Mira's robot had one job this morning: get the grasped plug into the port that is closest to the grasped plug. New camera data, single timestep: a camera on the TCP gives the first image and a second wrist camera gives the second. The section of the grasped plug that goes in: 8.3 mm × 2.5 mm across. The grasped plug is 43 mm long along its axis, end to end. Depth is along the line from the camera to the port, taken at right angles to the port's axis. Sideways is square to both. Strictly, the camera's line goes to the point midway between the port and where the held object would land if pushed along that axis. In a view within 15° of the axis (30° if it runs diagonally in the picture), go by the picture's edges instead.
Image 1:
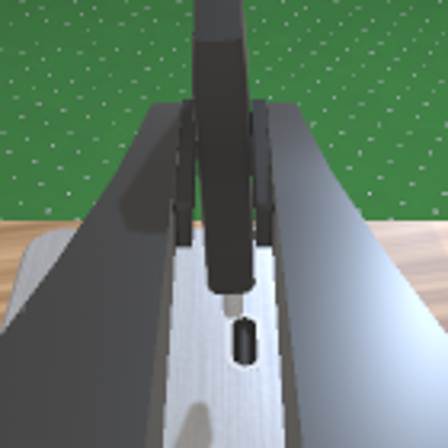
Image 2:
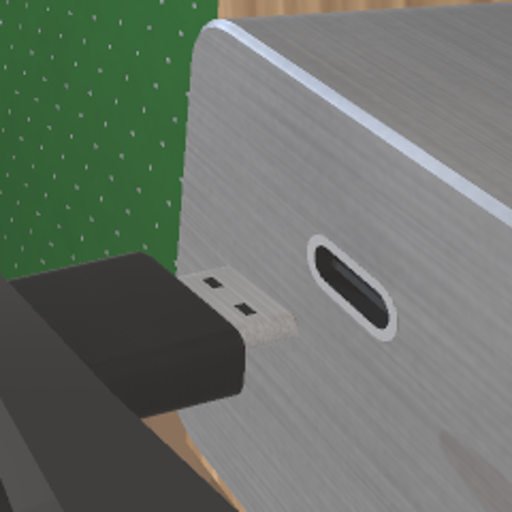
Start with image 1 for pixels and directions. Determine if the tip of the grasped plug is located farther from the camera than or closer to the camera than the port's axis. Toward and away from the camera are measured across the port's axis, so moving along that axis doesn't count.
Farther
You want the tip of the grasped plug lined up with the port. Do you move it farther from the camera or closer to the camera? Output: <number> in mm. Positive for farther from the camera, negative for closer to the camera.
-0.9
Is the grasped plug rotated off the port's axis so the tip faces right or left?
Right
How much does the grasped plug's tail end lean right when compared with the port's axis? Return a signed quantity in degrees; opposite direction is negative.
-2
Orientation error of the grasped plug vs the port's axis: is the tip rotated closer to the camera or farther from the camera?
Farther
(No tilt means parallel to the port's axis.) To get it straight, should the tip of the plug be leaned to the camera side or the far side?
Lean it 9° to the camera side.
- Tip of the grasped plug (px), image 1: (233, 294)
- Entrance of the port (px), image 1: (244, 341)
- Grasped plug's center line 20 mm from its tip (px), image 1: (226, 177)
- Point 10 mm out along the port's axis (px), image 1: (245, 280)
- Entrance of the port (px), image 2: (350, 285)
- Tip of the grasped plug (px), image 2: (262, 301)
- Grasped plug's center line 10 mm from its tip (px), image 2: (158, 325)
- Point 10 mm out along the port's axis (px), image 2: (235, 294)
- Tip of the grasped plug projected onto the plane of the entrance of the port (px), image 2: (341, 295)
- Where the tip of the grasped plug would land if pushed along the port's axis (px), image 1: (232, 336)
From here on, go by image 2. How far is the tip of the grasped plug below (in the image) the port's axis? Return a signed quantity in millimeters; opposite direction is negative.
0.7
